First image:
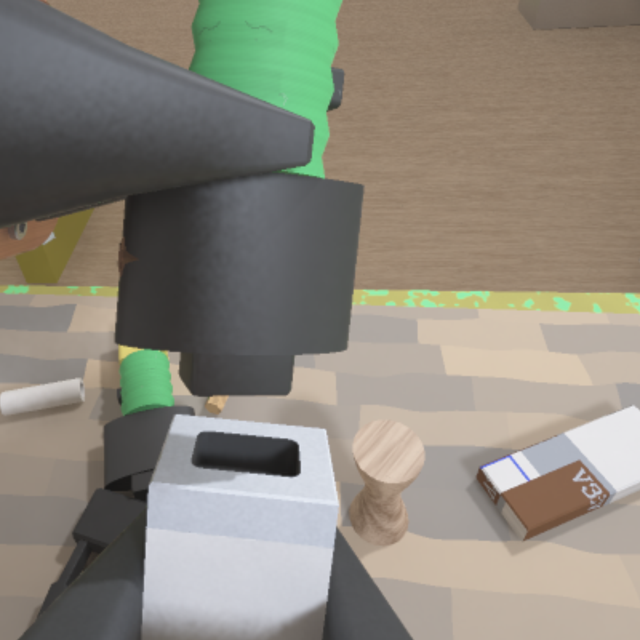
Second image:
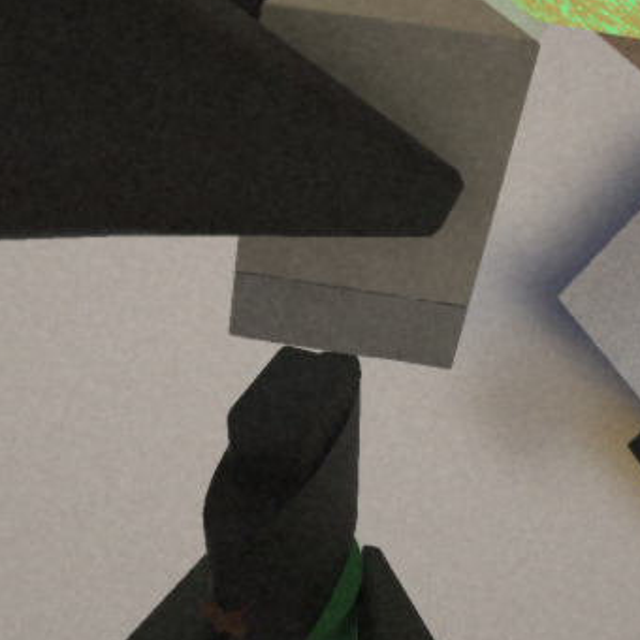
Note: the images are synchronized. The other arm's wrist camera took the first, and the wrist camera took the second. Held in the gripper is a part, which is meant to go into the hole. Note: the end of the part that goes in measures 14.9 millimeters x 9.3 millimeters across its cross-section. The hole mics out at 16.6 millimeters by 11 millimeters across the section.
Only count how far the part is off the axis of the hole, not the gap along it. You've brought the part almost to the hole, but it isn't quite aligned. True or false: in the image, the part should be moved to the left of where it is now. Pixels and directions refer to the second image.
False
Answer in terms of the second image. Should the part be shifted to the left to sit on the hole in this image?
No
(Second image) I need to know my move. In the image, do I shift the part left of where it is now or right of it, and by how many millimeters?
Right of it, 4 mm
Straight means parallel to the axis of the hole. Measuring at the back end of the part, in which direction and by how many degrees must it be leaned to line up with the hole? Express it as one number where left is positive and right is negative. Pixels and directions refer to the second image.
+8°
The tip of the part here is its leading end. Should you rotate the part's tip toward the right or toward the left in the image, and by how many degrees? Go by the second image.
Toward the right, 8°
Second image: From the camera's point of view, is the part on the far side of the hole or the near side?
The near side
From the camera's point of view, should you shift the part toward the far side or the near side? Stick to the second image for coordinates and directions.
The far side
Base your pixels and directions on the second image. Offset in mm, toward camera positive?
3 mm
